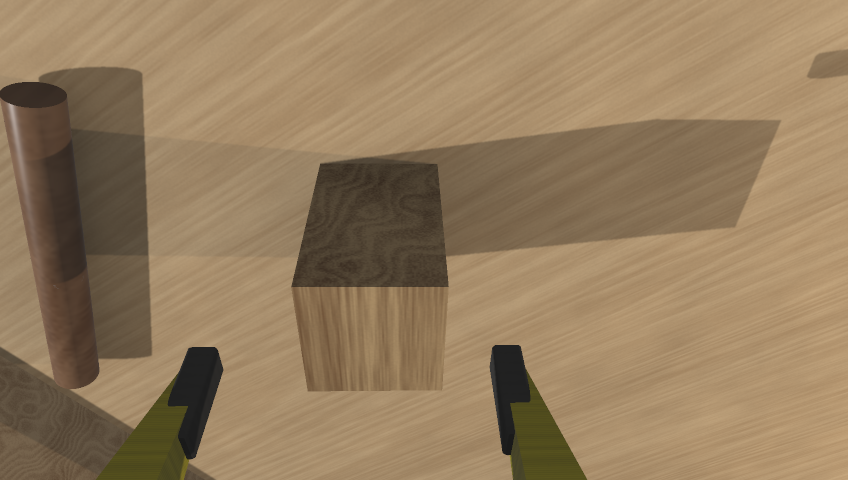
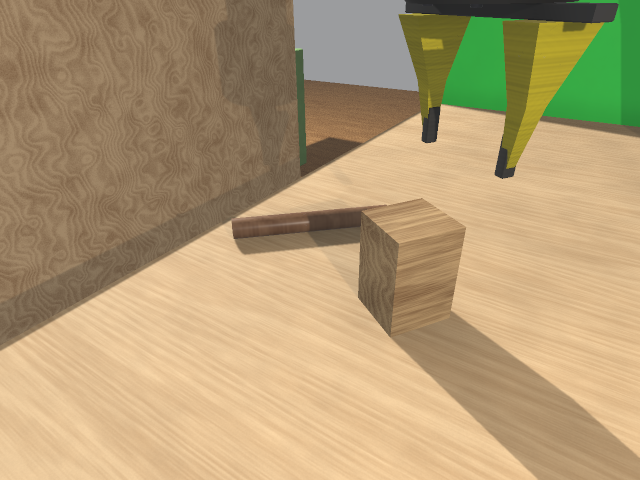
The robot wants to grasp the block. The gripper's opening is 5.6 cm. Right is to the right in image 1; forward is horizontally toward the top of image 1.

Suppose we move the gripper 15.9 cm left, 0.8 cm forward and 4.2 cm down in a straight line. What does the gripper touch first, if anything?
Nothing
